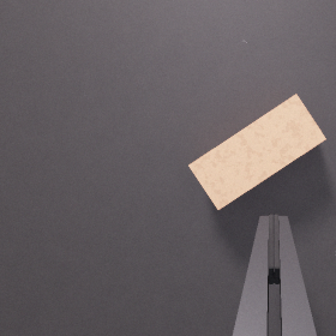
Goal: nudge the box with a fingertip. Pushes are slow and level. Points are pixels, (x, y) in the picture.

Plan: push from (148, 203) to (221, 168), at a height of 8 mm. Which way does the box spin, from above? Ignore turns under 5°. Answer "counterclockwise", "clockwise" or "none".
none
